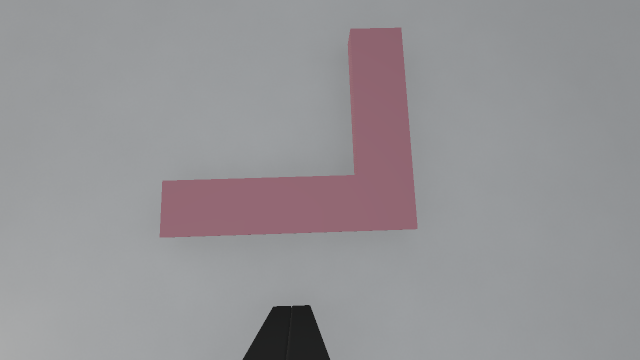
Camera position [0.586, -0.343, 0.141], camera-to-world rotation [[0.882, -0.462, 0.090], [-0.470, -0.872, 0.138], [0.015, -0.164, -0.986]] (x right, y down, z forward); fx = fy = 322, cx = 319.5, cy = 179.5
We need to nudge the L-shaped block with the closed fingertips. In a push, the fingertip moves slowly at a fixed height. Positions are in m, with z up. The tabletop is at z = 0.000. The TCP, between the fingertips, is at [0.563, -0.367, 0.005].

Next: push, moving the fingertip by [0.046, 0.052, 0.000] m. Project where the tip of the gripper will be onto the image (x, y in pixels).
[332, 149]

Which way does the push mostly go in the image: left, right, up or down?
up

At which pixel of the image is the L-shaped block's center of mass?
[325, 164]

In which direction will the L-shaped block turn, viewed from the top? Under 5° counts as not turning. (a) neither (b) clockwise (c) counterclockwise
a

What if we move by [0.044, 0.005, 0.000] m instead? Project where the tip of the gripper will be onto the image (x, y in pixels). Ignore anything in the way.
[381, 252]

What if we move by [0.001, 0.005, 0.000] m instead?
[288, 301]
